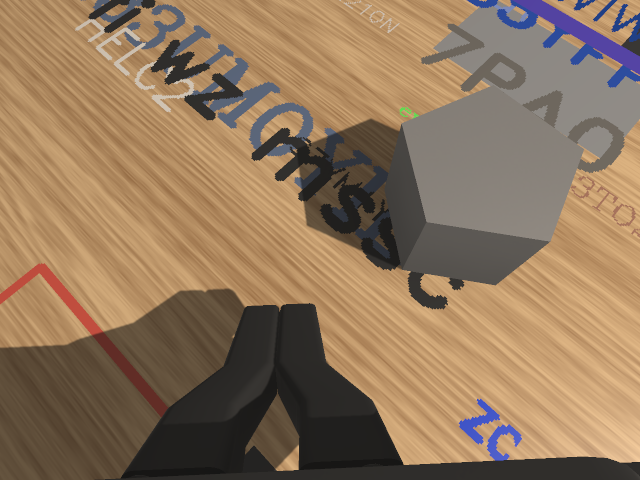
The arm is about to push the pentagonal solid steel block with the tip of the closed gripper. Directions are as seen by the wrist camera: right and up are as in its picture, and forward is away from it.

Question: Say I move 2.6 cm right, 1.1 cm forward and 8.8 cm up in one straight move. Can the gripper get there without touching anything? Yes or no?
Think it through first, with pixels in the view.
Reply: Path of the gripper's tip: [281, 321] to [373, 12]
Height above the table: 3.0 cm to 5.3 cm
Nothing is in the way.
Answer: Yes

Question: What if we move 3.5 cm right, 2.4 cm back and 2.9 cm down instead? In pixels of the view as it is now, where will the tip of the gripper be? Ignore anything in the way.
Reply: [435, 478]
